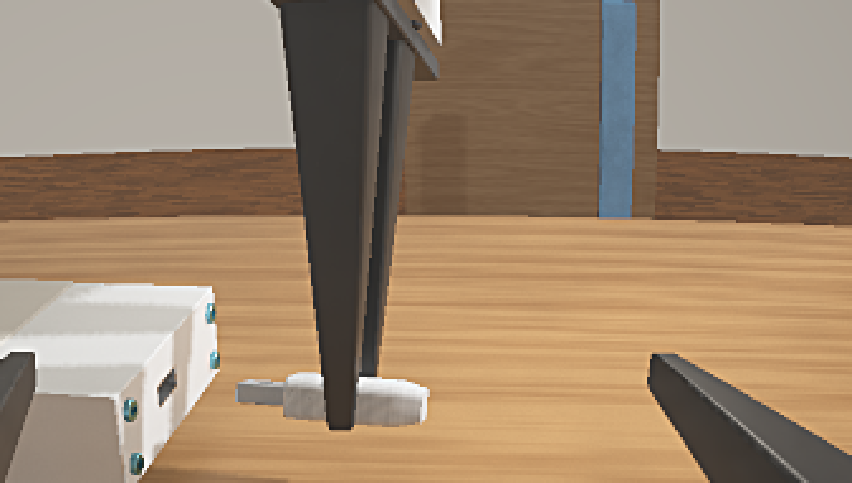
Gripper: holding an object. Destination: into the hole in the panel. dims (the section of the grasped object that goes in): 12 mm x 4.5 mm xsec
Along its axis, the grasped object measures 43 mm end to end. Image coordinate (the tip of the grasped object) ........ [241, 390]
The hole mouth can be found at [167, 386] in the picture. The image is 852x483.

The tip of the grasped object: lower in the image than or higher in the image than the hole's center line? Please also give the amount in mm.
0 mm
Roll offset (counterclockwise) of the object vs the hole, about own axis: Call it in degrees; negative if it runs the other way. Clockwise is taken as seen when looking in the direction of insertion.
-20
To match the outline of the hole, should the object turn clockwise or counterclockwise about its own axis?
counterclockwise
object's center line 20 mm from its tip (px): [325, 397]
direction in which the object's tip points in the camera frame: [-0.96, -0.08, 0.25]
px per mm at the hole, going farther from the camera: 1.4
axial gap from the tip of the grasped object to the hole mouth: 19 mm
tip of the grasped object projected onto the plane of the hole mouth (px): [167, 386]
